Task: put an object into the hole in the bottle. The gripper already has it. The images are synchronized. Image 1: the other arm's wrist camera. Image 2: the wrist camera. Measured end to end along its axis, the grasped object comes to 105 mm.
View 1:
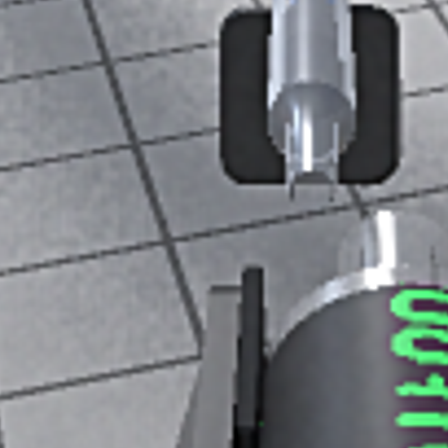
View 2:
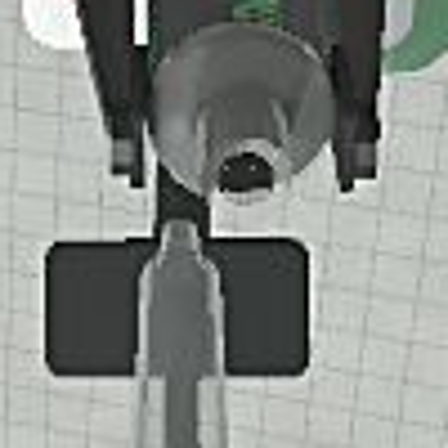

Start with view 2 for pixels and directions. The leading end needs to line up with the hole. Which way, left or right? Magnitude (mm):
9 mm right

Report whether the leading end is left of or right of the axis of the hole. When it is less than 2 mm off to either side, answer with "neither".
left

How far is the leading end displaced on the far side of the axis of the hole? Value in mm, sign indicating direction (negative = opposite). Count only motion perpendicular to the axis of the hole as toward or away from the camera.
6

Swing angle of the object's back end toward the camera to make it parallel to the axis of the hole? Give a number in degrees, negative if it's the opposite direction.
-8
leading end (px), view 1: [312, 190]
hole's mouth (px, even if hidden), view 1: [397, 261]
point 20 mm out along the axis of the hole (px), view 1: [391, 154]
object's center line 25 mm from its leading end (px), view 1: [311, 94]
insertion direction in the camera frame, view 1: [-0.01, 0.51, -0.86]
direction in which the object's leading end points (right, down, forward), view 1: [-0.01, 0.39, -0.92]
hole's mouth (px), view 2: [246, 179]
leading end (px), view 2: [179, 235]
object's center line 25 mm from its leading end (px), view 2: [180, 309]
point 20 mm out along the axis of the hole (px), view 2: [252, 255]
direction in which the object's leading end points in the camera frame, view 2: [0.07, -0.38, 0.92]
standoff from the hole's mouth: 3 mm
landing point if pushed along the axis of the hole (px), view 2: [179, 225]
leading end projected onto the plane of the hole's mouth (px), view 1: [311, 205]

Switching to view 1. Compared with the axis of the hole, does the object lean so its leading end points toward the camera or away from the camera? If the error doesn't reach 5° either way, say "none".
toward

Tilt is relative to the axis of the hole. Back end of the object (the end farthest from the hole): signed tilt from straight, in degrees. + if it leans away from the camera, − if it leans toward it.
8°

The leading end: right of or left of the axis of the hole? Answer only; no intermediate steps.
left

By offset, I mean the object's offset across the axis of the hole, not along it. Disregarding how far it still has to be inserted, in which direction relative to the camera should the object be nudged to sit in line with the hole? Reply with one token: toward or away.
away

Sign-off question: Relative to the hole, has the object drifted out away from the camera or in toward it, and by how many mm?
In toward the camera, 7 mm

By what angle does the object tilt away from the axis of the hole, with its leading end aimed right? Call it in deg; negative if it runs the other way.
1
